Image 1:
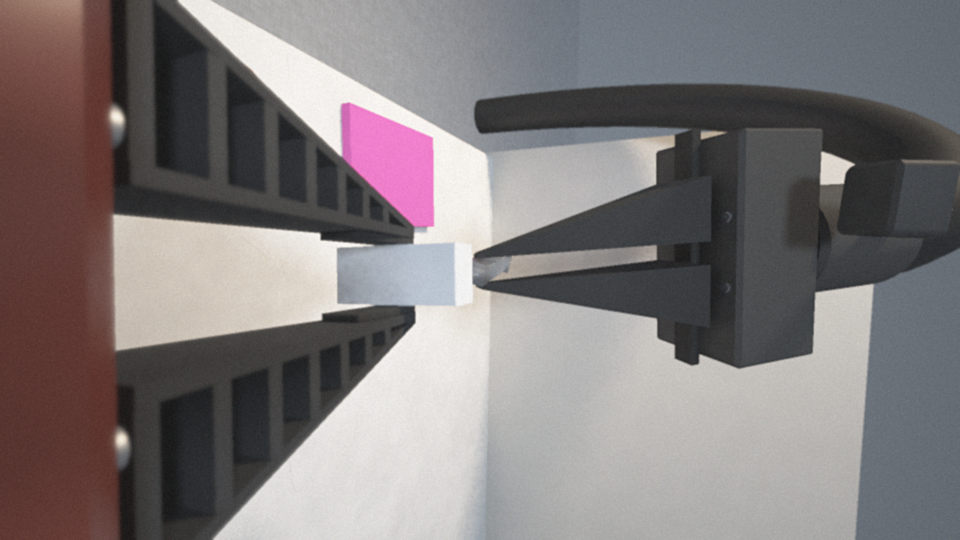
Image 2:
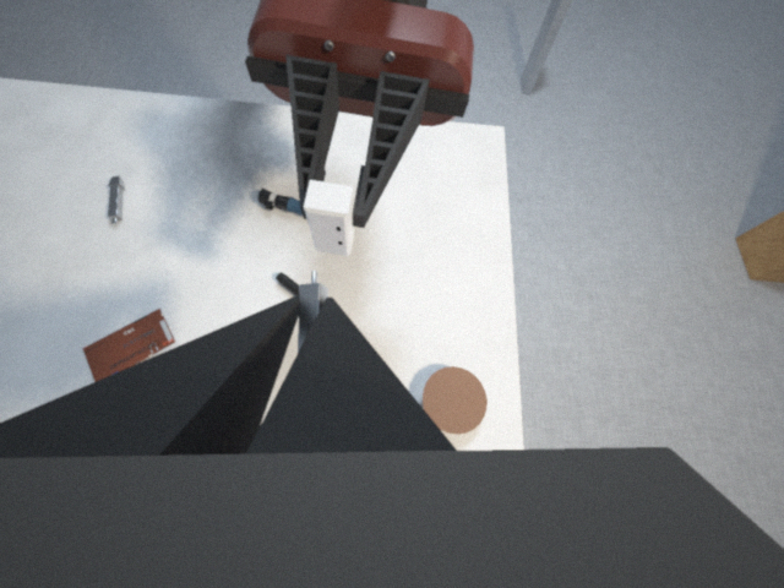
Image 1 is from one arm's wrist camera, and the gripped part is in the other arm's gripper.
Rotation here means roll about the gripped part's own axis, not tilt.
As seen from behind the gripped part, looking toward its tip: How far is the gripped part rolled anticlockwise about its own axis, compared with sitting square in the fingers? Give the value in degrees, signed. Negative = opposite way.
+18
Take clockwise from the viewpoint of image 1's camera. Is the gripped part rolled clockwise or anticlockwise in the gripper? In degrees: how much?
Clockwise, 18°
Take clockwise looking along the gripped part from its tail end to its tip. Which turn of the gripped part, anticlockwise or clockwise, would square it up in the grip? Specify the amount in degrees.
Clockwise, 18°
